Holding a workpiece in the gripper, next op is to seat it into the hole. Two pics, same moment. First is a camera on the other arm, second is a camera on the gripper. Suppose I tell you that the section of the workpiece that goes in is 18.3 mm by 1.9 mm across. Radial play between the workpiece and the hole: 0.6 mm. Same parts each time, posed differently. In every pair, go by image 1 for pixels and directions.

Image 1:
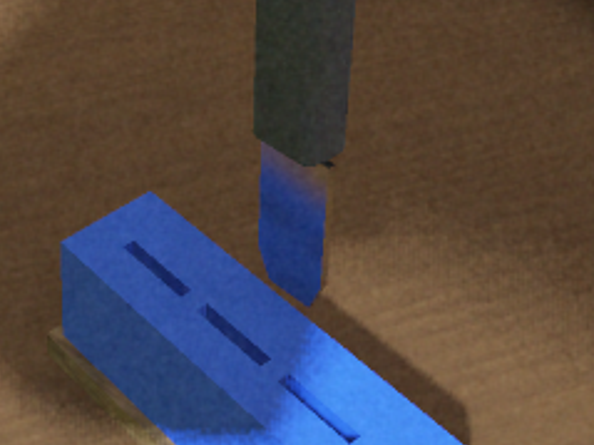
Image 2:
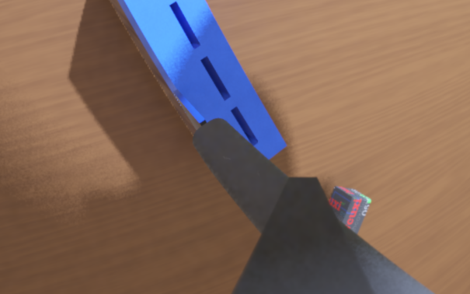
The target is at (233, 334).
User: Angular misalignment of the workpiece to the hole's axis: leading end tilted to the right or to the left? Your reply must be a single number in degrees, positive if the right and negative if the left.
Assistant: 4
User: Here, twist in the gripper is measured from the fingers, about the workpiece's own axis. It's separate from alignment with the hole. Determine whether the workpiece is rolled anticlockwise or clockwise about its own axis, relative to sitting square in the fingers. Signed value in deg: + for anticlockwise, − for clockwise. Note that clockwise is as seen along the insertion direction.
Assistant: 24
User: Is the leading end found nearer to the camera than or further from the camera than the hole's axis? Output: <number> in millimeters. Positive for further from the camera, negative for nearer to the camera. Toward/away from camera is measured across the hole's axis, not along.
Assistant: 13.1
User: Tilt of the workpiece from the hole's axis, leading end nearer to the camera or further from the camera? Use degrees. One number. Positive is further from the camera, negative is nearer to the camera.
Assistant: -5
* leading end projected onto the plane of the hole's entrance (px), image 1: (289, 296)

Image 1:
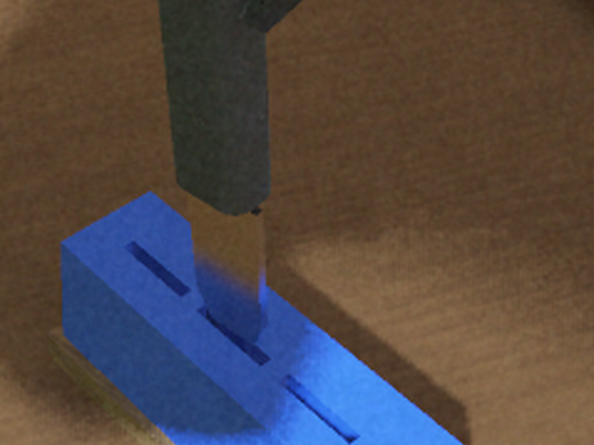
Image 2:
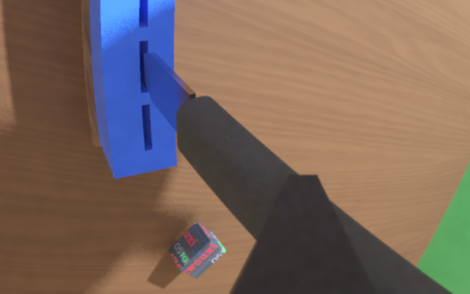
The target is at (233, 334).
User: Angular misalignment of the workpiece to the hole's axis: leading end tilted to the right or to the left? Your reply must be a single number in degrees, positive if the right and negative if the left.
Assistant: 7
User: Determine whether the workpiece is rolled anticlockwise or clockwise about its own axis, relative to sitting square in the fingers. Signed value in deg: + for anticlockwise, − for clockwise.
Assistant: 1
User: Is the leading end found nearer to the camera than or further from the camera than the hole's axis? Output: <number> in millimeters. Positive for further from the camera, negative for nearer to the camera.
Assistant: -0.1
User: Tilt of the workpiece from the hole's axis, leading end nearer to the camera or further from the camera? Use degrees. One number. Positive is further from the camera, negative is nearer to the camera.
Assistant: 0
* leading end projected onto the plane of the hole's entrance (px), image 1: (232, 334)

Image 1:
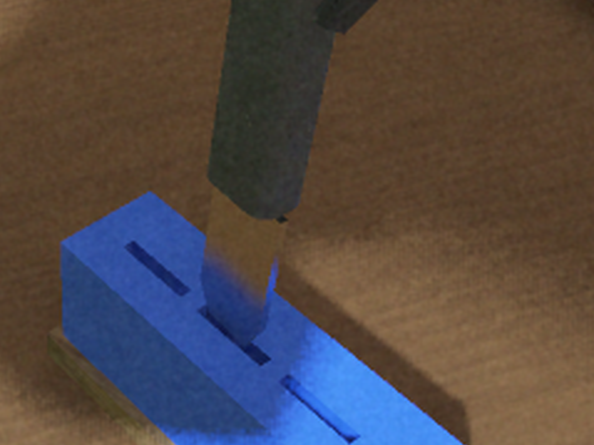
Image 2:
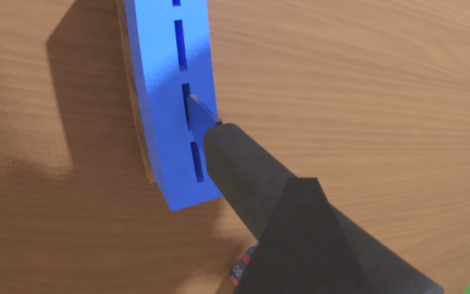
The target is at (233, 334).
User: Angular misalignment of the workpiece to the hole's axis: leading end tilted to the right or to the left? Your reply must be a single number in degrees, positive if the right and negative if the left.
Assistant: -3
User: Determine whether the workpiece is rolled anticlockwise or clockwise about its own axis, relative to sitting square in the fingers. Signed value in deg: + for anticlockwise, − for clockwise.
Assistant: 0
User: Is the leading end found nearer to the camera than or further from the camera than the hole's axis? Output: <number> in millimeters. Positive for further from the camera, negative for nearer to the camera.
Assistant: 1.2
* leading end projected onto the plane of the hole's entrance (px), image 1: (227, 329)
